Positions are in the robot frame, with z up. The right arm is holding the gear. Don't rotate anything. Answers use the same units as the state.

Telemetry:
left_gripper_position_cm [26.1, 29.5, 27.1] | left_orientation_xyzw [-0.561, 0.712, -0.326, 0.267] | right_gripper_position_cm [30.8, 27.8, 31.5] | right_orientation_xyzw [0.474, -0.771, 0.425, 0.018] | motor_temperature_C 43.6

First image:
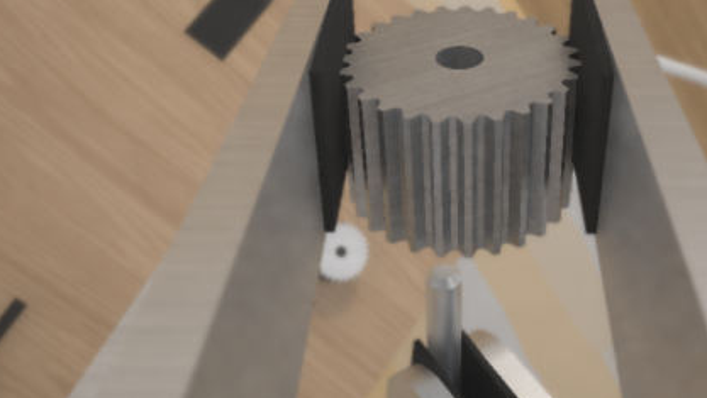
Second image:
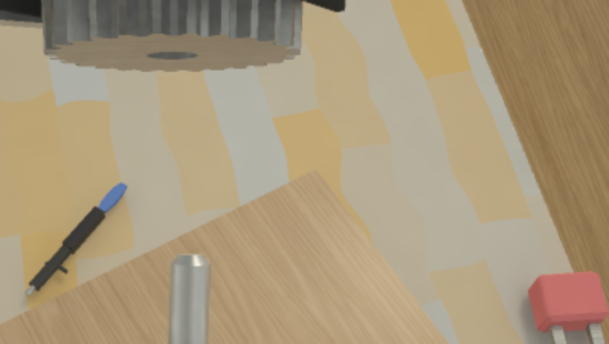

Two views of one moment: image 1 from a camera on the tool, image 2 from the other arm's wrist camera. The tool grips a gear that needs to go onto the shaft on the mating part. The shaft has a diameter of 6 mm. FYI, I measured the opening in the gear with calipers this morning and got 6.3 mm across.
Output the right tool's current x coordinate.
30.8
